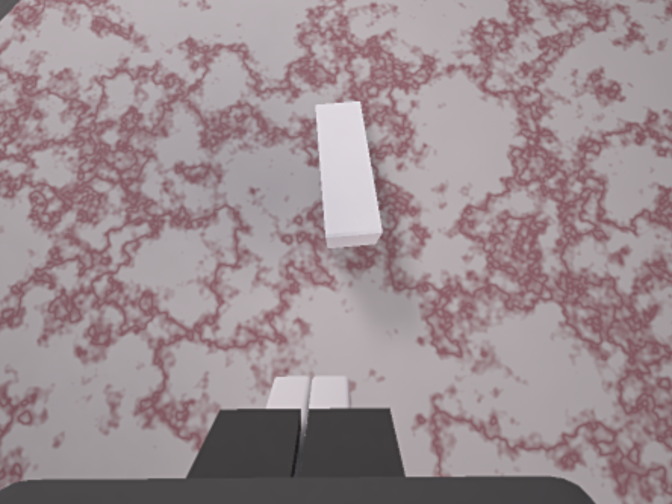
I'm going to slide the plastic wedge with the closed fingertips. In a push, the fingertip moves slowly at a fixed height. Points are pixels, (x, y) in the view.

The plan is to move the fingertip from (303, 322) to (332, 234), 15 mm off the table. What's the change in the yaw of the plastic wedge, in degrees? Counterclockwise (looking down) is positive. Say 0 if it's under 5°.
0
